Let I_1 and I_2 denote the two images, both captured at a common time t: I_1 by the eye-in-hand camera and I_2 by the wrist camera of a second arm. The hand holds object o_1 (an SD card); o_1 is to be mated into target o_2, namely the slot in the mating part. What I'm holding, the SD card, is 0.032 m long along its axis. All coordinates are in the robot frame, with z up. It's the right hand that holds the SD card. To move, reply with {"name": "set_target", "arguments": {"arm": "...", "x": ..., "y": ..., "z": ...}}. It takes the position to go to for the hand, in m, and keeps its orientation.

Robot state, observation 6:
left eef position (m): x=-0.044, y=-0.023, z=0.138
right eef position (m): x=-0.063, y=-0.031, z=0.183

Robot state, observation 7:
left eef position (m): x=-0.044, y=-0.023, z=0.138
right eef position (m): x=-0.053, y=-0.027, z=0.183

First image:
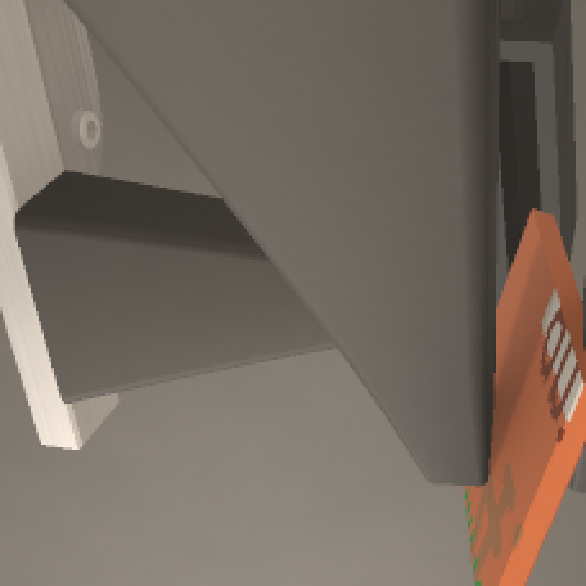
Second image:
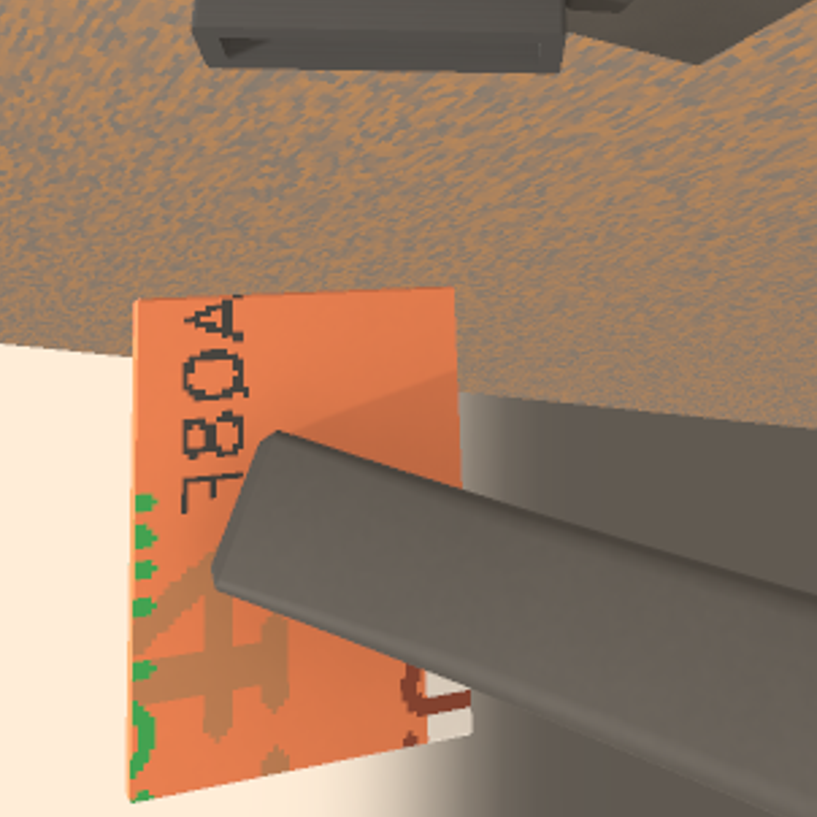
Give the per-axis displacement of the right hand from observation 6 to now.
x=0.010, y=0.004, z=0.000
